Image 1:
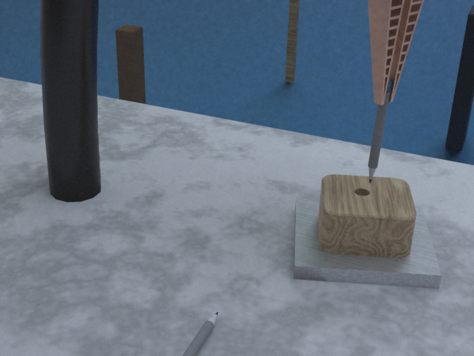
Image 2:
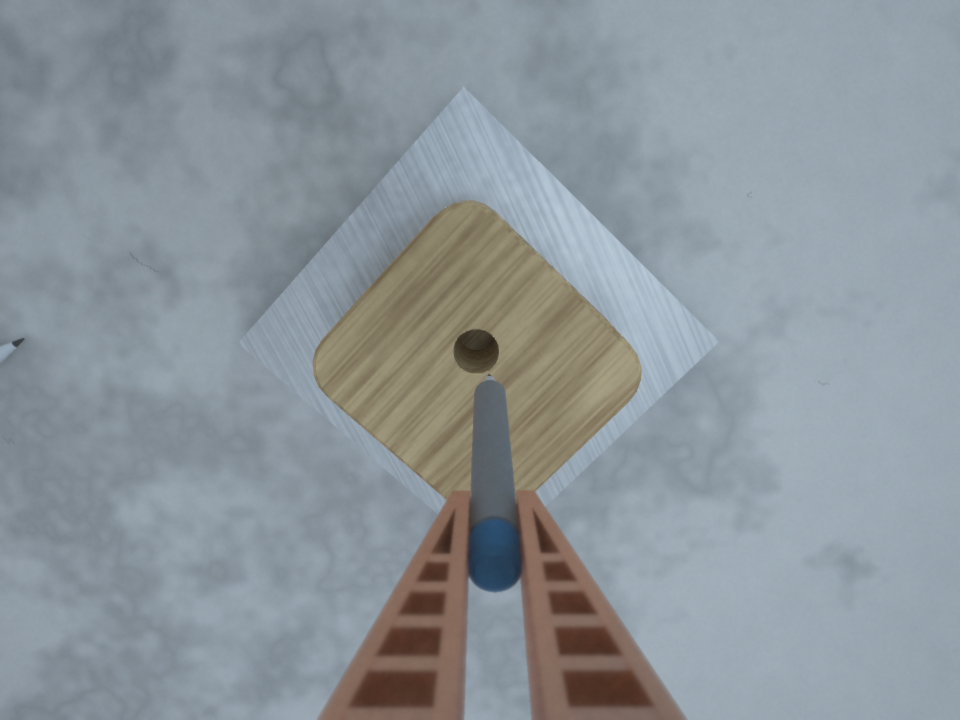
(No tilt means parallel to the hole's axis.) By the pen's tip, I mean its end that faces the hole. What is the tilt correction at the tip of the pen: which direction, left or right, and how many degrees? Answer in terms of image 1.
Right, 2°
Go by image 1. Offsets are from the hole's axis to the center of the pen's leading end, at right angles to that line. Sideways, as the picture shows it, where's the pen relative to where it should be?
Too far right
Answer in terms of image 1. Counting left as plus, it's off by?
-5.2 mm
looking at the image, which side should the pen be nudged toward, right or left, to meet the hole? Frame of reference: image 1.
left
